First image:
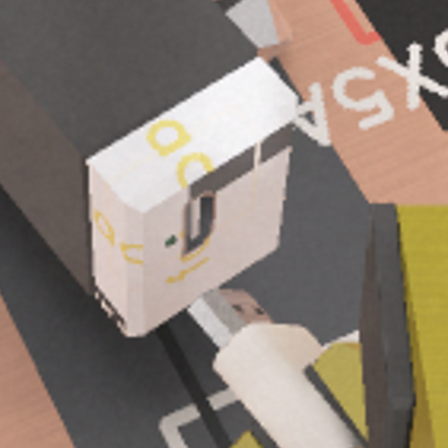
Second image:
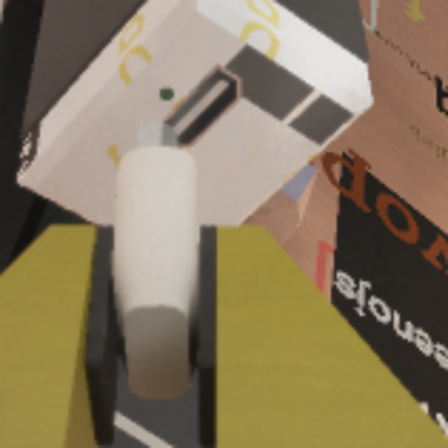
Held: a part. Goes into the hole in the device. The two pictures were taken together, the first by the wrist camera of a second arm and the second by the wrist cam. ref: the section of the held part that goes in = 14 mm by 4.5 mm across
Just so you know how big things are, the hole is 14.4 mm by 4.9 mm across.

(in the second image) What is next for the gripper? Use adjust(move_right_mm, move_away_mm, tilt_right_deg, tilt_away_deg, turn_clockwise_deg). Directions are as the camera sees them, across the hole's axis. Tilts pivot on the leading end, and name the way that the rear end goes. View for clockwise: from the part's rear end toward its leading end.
adjust(4.8, 1.0, -1, 1, 38)
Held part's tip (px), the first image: [220, 299]
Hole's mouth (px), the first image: [199, 222]
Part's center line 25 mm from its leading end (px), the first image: [330, 428]
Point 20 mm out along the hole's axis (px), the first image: [283, 321]
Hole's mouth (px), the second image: [198, 112]
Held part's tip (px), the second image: [160, 162]
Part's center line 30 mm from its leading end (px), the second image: [157, 348]
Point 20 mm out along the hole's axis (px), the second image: [198, 218]
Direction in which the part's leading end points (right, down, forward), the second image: [-0.03, -0.68, 0.74]
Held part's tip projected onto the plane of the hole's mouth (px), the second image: [162, 105]
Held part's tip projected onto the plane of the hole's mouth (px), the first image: [174, 244]

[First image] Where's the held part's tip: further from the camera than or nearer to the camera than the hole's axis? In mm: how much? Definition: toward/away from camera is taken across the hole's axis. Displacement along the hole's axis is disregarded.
0 mm

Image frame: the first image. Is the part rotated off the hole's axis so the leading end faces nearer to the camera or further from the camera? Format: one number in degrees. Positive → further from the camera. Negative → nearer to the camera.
+1.3
